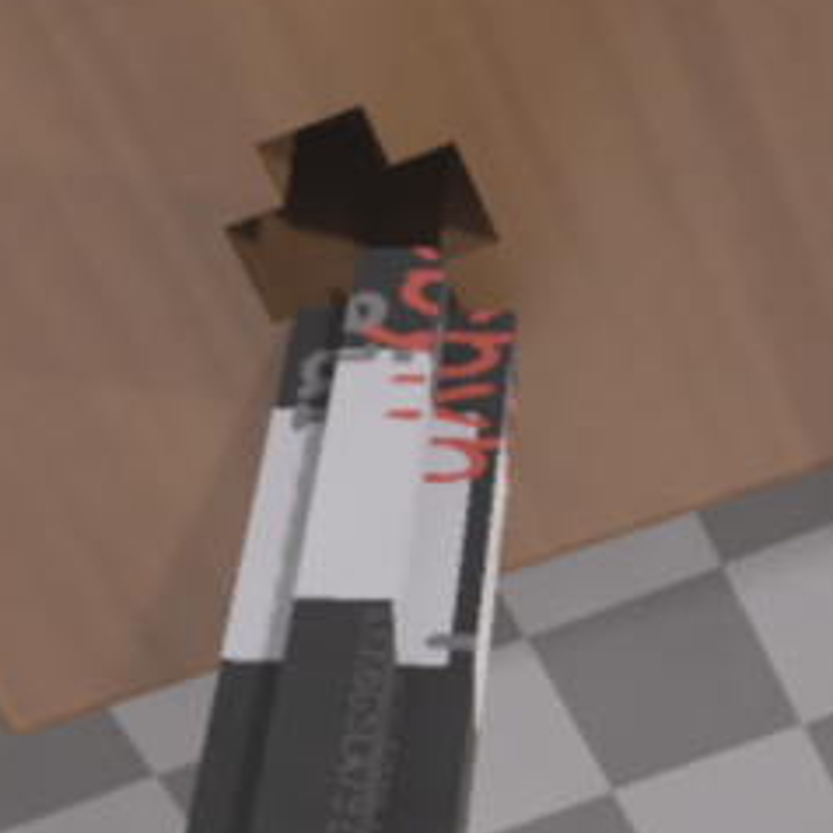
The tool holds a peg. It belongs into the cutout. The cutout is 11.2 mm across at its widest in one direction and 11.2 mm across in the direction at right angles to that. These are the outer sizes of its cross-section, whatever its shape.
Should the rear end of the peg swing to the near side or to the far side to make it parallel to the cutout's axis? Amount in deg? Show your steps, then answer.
If it were straight, the peg would be seen about 31° from end-on
It's seen about 32° from end-on
Its rear end leans 32 - 31 = 1° to the far side, so its tip points to the near side
Answer: 1° to the near side
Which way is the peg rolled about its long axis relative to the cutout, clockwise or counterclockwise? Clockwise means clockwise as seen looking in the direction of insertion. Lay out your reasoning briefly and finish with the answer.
Across its tip, its midline runs from [298, 344] to [516, 349]
Matched to the cutout, that would run from [308, 380] to [508, 313]
So it's rolled about 22° clockwise
Answer: clockwise
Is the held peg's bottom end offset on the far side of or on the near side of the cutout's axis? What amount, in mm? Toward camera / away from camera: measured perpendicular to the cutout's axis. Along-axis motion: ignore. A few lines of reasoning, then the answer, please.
Tip at [407, 347], cutout at [361, 234]
Gap along the axis ≈ 1.4 mm
Pushed straight in, it lands at [408, 330]
Its miss has a component of 88.7 px to the far side
Scale that way ≈ 20.08 px/mm
Offset = 88.7 / 20.08 = 4.4 mm
Answer: 4.4 mm to the far side
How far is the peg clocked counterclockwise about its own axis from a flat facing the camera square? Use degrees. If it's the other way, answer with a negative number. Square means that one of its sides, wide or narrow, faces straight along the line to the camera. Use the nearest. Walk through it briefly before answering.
Across its tip, its midline runs from [298, 344] to [516, 349]
Square to the camera, that would run from [298, 327] to [515, 366]
So it's rolled about 10° counterclockwise
Answer: 10
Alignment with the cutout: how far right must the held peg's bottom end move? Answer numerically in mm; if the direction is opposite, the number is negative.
-2.5
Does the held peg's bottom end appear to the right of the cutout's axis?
yes
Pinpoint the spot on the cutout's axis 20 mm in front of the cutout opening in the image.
[331, 485]
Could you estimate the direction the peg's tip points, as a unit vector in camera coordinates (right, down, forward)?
[0.05, -0.70, 0.71]
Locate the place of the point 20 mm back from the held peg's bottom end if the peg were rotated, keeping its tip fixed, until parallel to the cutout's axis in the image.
[382, 606]
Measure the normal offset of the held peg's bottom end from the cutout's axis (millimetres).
5.1
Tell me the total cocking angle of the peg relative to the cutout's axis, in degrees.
2
